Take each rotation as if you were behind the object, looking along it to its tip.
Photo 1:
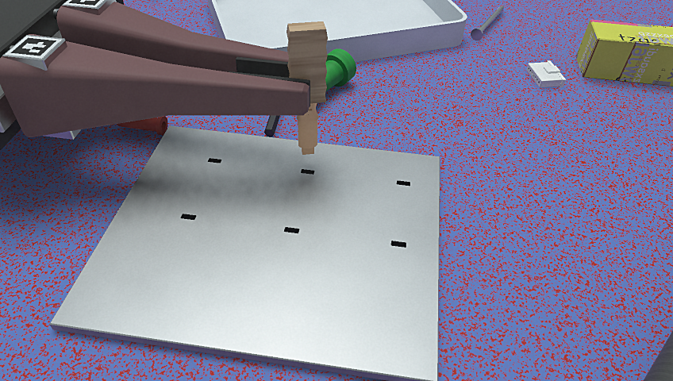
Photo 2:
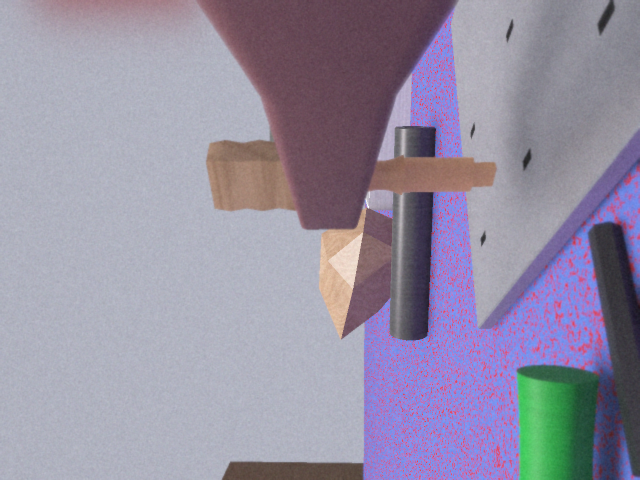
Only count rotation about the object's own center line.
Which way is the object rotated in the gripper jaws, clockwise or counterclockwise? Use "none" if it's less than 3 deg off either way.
Counterclockwise
